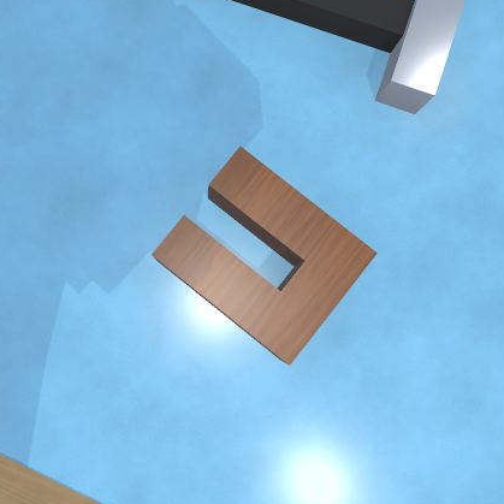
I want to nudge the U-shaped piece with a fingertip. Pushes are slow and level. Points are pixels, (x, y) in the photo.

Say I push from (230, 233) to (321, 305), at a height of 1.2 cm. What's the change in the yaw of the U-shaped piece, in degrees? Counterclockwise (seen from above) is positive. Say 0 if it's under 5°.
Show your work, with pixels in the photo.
In the photo, it goes mostly right.
The center of mass is at (265, 260).
The push's line passes through the center of mass.
Pushing right, through the center of mass, slides it with almost no turn.
Answer: 0
